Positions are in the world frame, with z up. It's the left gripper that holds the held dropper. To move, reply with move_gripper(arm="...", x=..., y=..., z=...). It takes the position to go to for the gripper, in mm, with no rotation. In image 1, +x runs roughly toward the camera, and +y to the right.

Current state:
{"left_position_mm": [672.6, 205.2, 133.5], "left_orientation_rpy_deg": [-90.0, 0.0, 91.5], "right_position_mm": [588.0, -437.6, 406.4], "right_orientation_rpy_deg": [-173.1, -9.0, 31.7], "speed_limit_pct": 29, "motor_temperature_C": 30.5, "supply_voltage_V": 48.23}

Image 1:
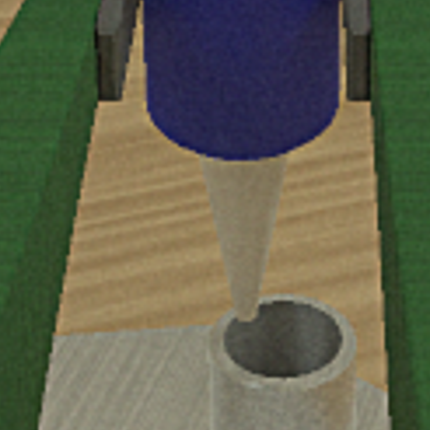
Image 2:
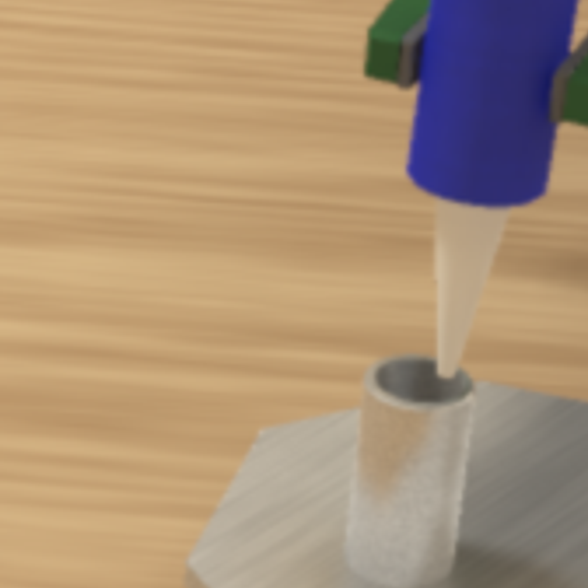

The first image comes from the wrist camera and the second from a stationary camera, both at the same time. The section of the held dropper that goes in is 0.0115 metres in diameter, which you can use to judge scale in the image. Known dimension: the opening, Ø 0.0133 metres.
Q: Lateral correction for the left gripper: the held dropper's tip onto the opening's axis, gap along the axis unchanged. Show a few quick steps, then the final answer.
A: Now at [672.6, 205.2, 133.5]
Move by [0.8, 4.1, 0.0]
x: 672.6 + 0.8 = 673.4
y: 205.2 + 4.1 = 209.3
z: 133.5 + 0.0 = 133.5
So: move_gripper(arm="left", x=673.4, y=209.3, z=133.5)
